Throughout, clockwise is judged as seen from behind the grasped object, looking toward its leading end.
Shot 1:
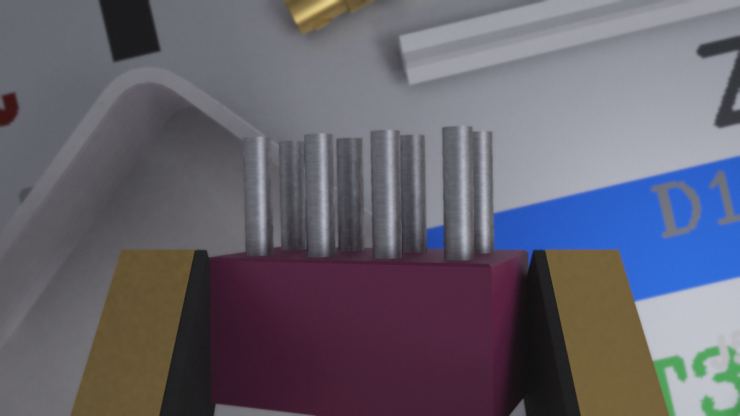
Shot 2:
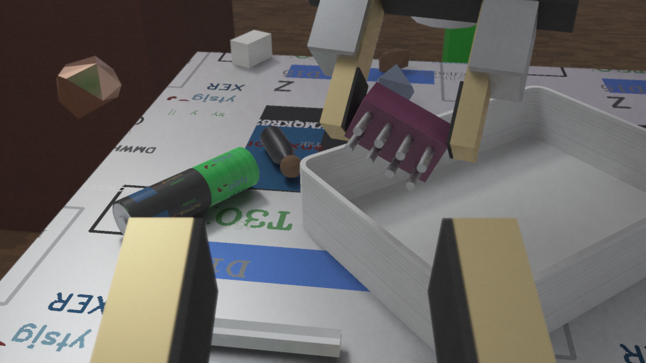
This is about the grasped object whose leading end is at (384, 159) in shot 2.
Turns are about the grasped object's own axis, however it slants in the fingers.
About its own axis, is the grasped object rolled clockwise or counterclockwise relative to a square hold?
counterclockwise
